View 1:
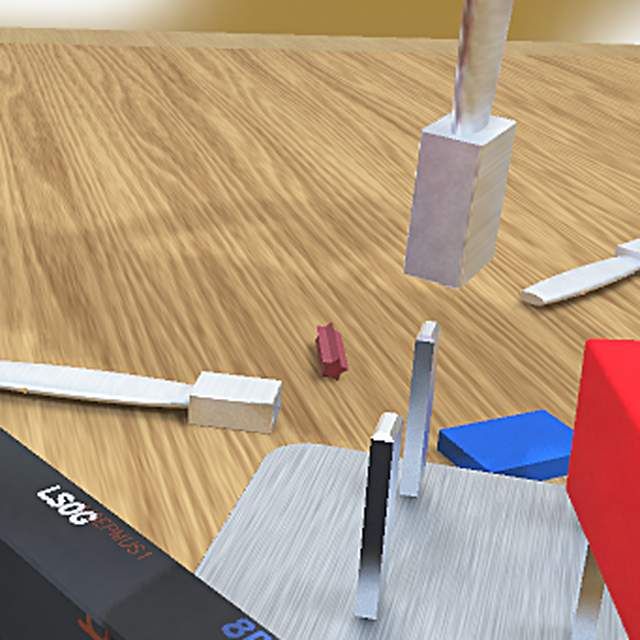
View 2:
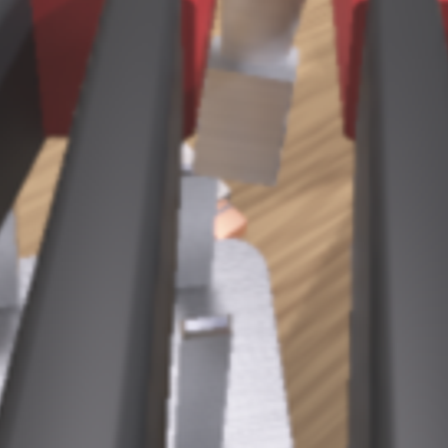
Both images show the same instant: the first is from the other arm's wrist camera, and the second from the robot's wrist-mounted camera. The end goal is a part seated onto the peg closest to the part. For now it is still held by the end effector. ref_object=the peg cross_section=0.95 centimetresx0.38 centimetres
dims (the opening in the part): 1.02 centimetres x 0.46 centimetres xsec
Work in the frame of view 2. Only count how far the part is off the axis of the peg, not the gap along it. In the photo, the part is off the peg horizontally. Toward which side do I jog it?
The left side
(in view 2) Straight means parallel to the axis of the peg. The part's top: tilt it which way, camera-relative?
Toward the camera.
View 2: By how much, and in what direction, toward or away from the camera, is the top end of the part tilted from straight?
2.9° away from the camera
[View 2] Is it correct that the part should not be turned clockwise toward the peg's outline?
Yes
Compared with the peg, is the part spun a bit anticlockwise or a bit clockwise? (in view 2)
clockwise
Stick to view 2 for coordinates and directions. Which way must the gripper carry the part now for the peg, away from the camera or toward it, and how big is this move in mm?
Toward the camera, 8.2 mm.
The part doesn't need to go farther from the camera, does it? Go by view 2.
No, it doesn't.
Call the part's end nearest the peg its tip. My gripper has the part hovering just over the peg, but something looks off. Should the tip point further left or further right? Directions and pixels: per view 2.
Further right.
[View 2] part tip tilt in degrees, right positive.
-3.6
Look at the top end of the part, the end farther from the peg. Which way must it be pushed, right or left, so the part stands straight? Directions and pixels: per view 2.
Left
